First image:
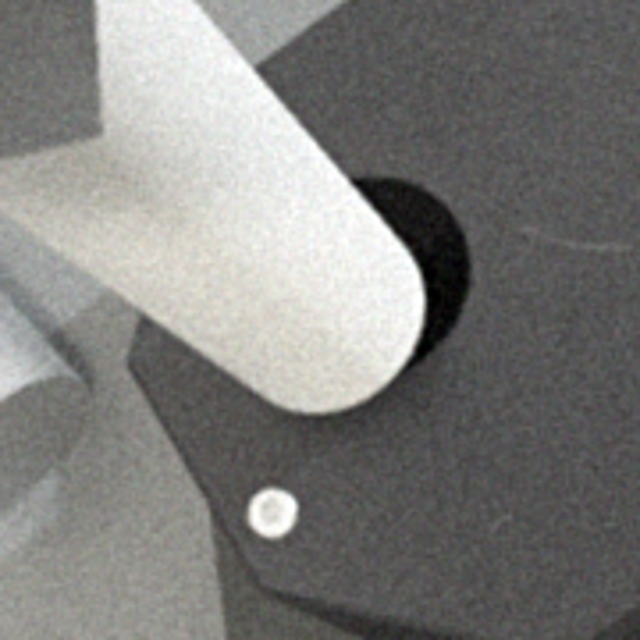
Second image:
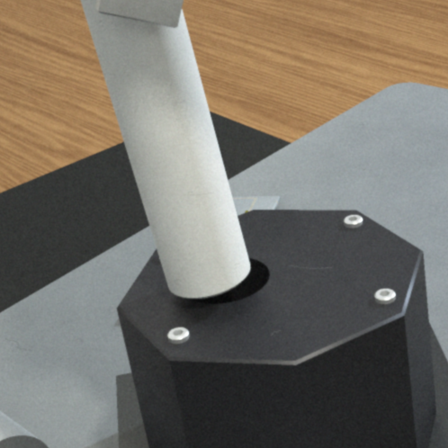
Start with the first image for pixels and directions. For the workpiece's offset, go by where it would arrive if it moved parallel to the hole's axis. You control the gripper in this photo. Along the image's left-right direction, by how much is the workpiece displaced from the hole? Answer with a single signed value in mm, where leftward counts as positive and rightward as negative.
+3.1 mm
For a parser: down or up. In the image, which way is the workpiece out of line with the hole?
down
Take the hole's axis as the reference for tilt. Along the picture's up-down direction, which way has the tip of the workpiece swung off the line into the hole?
Downward
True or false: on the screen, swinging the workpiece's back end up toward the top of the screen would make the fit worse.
True
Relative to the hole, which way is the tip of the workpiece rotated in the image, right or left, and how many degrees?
Right, 5 degrees
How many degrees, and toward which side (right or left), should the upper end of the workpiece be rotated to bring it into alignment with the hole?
5° to the right
